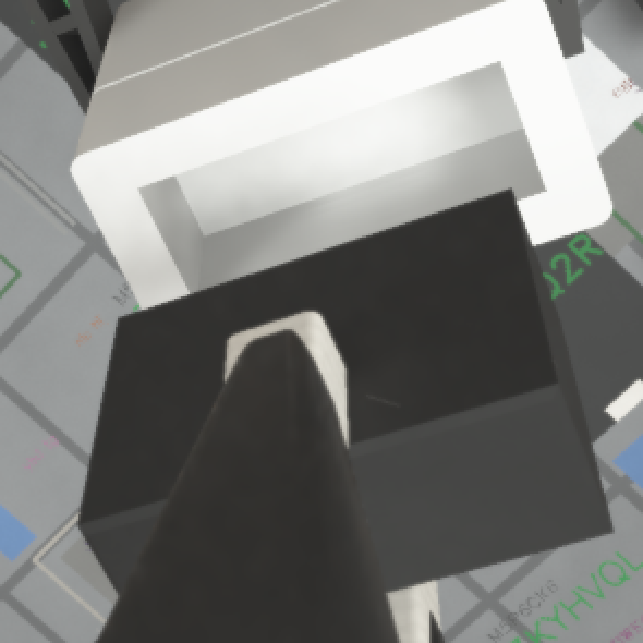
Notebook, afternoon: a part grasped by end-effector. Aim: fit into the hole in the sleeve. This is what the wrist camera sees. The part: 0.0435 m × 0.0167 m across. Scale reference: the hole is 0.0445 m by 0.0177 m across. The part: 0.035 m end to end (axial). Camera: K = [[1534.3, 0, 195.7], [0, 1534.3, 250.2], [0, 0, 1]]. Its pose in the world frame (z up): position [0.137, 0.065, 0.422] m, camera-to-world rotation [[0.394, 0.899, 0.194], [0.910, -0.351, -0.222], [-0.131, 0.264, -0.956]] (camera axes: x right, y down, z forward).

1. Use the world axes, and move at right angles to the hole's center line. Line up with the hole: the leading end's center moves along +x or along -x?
-x
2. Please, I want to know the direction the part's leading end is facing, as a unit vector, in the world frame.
[-0.26, 0.05, -0.96]
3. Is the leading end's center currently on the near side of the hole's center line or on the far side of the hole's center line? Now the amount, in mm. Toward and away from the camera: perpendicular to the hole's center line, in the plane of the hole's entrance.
Far side, 3.3 mm
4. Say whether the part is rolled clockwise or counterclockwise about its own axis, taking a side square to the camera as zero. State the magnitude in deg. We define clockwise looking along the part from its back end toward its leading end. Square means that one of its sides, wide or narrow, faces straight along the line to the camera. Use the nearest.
Counterclockwise, 19°
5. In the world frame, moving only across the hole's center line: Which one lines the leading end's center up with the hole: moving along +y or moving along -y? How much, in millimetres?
+y, 1.9 mm
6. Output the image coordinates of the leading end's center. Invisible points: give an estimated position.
[336, 314]
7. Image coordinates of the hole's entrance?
[340, 189]
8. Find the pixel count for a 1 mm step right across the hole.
8.6
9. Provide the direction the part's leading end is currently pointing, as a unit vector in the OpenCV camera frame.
[0.06, -0.51, 0.86]
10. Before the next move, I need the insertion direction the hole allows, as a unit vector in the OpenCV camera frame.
[0.06, -0.51, 0.86]
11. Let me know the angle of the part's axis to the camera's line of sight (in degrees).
33°
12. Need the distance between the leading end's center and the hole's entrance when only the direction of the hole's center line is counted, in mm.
21.7 mm
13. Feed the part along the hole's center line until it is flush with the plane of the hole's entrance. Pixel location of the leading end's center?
[333, 214]
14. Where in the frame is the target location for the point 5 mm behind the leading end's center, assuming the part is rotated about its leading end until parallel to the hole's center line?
[337, 340]
